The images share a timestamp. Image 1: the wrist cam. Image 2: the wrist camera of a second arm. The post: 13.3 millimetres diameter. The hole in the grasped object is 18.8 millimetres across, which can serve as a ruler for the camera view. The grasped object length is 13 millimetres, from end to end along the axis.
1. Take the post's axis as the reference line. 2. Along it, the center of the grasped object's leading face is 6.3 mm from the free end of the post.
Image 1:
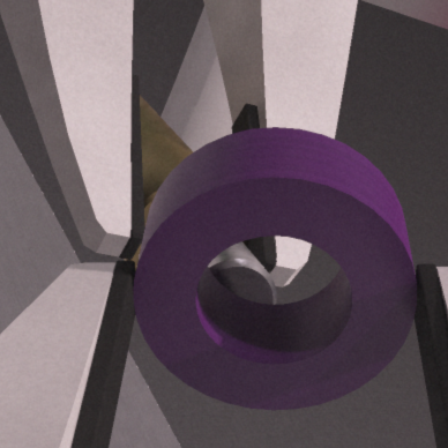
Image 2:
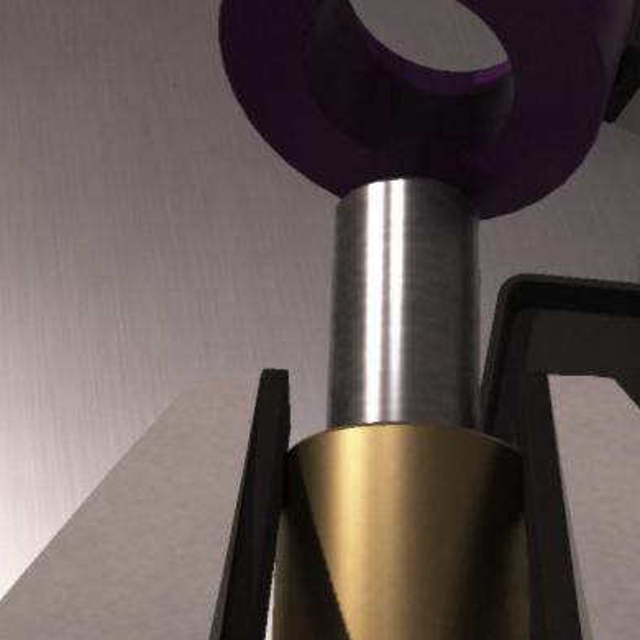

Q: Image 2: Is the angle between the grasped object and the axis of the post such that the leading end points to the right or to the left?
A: left

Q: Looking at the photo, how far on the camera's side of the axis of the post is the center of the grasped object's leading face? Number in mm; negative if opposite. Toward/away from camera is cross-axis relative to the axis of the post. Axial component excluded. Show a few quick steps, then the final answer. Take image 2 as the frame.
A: Image 2: leading end at [405, 77], post at [405, 210]
Image 1: leading end at [274, 245], post at [233, 305]
Let g be the gap along the axis, d the offset away from image 2's camera, and s the offset to the right in image 2
s ≈ -0.2 mm
In image 2 it looks 11.2 mm out along the axis: 0.87 g - 0.5 d = 11.2
In image 1 it looks -3.2 mm out along the axis: 0.49 g + 0.56 d - 0.66 s = -3.2
Solving: g = 6.3 mm, d = -11.5 mm
Final answer: 11.5

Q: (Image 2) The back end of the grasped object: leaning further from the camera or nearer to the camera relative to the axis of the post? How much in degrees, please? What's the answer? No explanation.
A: 16° further

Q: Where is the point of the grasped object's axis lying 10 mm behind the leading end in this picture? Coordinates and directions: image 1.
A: [273, 288]

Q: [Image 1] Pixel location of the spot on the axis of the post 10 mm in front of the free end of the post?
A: [255, 335]

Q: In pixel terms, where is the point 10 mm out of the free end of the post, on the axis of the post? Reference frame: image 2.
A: [407, 116]

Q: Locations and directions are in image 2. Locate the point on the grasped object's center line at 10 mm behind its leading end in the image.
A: [434, 6]

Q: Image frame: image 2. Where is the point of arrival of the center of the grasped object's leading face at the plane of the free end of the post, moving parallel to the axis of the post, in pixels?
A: [404, 140]

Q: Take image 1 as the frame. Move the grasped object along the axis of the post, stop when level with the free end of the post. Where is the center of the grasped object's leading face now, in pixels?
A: [259, 229]

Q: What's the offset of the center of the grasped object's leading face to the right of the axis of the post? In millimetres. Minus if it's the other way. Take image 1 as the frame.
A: 3.5

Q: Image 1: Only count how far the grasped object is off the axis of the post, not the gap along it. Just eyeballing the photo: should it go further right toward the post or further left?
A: It should go further left.

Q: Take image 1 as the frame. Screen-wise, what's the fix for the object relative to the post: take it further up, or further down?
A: Take it further down on the screen.

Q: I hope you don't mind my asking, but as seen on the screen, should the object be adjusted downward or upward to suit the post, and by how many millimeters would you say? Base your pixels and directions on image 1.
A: Downward, 10.9 mm
